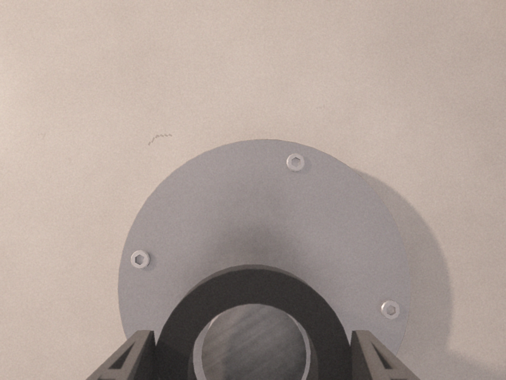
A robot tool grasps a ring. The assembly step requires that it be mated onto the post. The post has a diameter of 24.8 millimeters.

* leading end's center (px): [252, 355]
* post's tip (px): [253, 355]
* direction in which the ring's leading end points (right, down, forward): [-0.04, 0.08, 1.00]
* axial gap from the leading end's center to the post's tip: 7 mm
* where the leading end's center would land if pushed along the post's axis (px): [252, 344]
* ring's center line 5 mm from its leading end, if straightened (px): [252, 364]

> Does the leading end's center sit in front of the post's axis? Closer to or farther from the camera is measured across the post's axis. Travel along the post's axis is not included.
yes

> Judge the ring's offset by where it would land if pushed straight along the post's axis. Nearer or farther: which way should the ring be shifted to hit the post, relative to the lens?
Farther

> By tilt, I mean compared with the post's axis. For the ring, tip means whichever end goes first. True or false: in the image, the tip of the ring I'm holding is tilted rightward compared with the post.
False

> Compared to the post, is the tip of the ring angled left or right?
Left.
